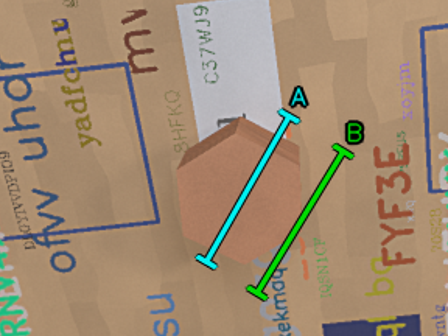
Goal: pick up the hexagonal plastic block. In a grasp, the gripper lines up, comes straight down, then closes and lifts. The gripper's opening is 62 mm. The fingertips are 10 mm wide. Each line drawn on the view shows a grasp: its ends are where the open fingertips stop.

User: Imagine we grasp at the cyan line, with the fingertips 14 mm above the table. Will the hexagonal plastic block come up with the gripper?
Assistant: Yes
